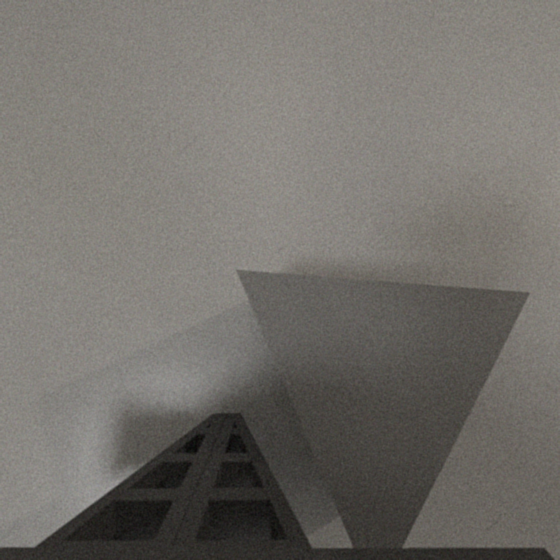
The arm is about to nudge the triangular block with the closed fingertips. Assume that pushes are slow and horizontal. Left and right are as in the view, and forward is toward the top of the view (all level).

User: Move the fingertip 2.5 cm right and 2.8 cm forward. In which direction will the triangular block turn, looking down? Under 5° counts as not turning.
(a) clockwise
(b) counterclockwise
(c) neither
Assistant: a
